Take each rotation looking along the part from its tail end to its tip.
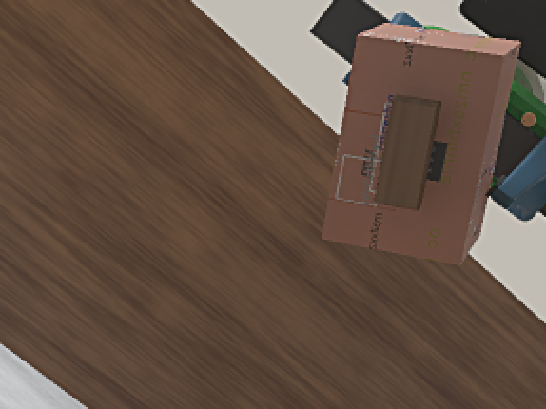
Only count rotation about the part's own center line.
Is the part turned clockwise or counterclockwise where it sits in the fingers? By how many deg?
clockwise, 29 degrees
